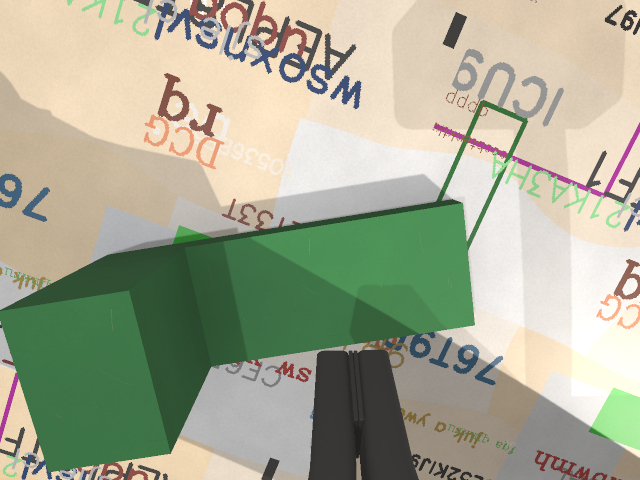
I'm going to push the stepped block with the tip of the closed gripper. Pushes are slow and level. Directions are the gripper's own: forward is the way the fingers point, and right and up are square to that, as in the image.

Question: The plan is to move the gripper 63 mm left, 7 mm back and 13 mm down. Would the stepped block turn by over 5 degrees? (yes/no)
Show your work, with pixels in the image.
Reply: The push goes from [351, 372] to [133, 423].
In the image, it goes mostly left.
The center of mass is at [214, 314]. Projected to the push's height, it's at [188, 358].
The push's line passes below the center of mass.
Pushing left, below the center of mass, turns it clockwise.
Answer: yes

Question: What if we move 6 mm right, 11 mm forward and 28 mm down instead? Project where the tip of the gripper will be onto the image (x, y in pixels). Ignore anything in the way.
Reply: [363, 388]

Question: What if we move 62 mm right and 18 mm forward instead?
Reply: [541, 319]

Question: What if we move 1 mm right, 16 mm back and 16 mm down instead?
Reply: [354, 453]

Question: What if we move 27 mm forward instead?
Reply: [345, 300]

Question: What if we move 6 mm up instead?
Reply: [352, 361]

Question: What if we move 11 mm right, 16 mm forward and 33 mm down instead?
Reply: [374, 382]

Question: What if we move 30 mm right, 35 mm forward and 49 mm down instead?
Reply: [411, 361]
